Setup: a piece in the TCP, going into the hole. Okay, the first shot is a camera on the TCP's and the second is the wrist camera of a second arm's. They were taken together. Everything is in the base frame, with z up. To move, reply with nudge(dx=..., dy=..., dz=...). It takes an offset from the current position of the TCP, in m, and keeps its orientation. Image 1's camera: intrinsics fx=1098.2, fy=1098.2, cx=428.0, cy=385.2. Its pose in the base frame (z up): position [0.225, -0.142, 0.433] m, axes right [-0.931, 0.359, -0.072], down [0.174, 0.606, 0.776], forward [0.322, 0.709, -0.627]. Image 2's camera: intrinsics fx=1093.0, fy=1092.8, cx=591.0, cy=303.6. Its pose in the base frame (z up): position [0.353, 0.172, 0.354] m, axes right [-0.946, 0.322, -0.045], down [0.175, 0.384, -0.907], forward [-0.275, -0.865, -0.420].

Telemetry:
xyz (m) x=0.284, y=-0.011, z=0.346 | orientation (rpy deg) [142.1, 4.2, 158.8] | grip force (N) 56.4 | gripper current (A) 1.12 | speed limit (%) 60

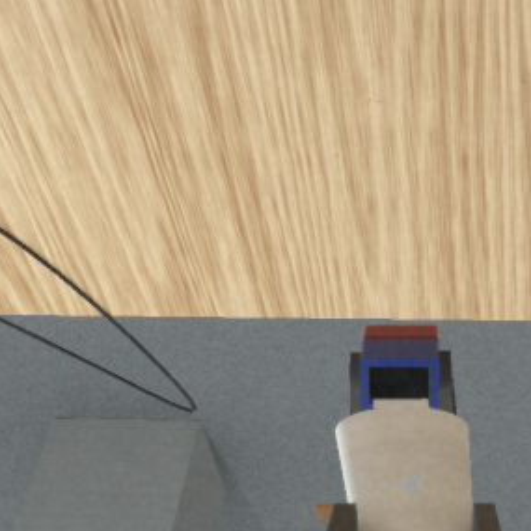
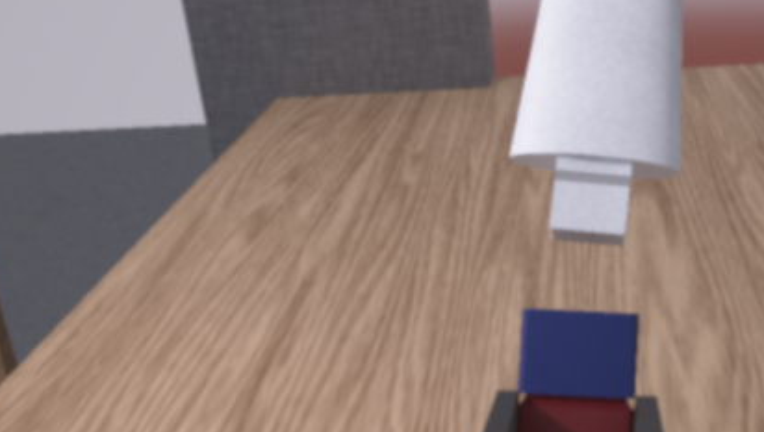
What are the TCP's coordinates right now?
x=0.284, y=-0.011, z=0.346

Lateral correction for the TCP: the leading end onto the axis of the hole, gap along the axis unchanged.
nudge(dx=0.000, dy=-0.002, dz=-0.001)

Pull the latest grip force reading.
56.4 N

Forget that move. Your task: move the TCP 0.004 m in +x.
nudge(dx=0.004, dy=0.000, dz=0.000)
